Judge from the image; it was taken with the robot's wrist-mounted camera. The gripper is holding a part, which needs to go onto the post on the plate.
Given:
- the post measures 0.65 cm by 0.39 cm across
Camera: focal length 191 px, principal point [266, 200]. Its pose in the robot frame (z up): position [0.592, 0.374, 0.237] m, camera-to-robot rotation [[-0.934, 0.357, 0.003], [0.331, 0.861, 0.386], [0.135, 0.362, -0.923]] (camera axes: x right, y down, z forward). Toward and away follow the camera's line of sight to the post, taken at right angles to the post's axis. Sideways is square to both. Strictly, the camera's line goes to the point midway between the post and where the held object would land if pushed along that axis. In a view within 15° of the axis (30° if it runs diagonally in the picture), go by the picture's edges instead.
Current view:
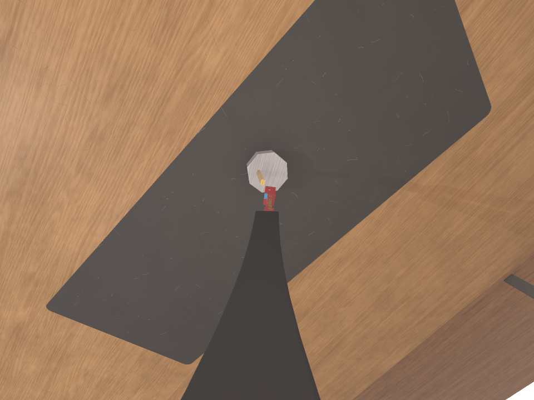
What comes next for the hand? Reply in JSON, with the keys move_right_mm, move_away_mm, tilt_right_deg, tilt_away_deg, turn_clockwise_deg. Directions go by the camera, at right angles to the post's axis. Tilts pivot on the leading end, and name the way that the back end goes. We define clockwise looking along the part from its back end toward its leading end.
{"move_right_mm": -2.5, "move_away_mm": -3.9, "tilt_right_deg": 15, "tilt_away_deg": -10, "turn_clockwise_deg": 10}
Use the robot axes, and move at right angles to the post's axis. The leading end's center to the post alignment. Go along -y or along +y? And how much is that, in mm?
-y, 3.8 mm
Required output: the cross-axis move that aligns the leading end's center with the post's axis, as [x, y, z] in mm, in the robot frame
[2.7, -3.8, 0.0]
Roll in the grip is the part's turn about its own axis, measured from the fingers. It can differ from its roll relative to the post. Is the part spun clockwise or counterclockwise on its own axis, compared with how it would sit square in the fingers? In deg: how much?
clockwise, 7.3 degrees
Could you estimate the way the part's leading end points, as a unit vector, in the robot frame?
[-0.25, -0.18, -0.95]
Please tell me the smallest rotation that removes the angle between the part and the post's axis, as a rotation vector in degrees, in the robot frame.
[10, -15, 0]
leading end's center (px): [269, 191]
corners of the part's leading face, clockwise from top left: [265, 185], [275, 187], [273, 198], [263, 196]
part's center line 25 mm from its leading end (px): [268, 210]
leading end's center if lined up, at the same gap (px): [265, 189]
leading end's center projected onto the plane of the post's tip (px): [266, 184]
